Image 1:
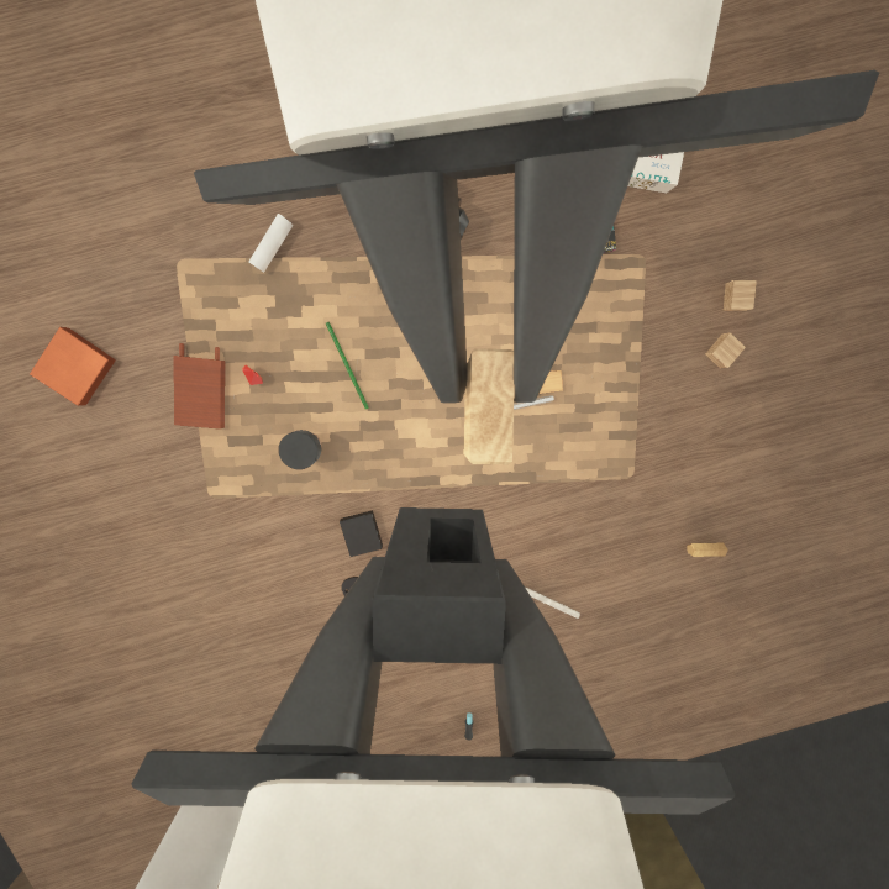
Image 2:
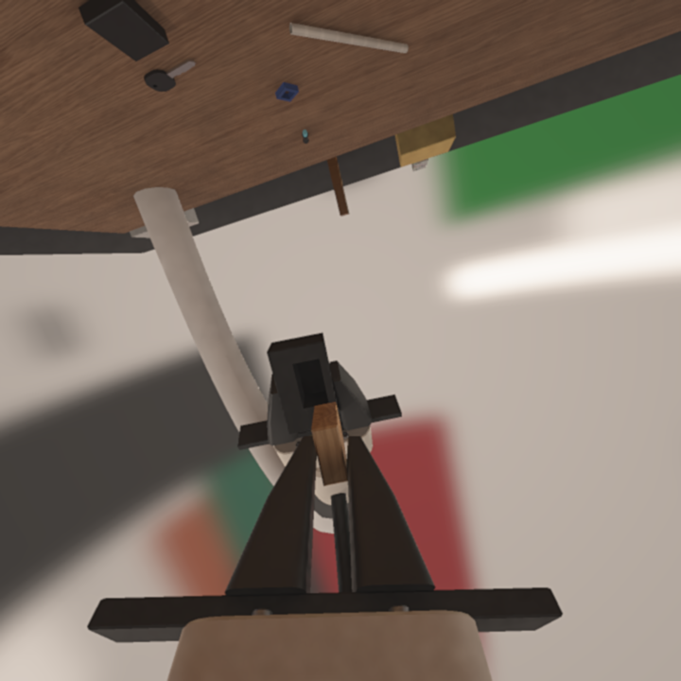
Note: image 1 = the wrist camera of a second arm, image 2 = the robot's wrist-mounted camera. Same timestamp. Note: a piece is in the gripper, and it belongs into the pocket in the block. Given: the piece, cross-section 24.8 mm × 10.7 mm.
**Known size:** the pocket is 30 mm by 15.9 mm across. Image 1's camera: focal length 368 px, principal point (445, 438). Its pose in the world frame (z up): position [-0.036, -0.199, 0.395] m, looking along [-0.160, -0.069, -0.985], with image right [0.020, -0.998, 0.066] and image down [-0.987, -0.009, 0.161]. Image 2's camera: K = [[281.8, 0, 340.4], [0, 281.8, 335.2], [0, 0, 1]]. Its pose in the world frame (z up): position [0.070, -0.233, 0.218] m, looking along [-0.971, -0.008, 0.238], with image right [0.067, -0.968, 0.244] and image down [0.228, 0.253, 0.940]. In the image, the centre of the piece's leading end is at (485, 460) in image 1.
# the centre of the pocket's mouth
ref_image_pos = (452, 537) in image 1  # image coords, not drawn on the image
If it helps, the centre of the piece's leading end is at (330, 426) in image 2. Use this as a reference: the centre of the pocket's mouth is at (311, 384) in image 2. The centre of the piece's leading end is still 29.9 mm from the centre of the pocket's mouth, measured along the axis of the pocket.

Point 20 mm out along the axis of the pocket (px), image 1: (454, 480)
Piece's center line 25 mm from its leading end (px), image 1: (487, 372)
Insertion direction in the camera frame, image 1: [-0.02, 0.98, 0.22]
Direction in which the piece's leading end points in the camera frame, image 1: [-0.02, 1.00, 0.02]
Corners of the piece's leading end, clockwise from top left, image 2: (316, 406), (334, 403), (343, 446), (325, 450)
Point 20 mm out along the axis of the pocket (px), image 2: (310, 401)
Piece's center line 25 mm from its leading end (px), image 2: (330, 451)
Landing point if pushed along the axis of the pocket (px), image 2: (327, 397)
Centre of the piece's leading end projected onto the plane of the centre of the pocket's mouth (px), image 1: (480, 555)
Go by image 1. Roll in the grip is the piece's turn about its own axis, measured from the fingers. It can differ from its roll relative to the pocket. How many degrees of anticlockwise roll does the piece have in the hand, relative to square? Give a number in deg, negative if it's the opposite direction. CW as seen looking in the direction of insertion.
11.3
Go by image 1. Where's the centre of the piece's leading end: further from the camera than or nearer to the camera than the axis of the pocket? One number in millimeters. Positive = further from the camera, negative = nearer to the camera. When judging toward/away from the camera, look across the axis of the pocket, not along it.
-10
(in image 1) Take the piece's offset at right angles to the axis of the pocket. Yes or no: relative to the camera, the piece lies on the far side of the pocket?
No
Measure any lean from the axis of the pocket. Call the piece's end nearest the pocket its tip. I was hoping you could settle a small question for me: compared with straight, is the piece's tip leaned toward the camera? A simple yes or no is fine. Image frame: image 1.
Yes
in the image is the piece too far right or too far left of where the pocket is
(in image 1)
too far right
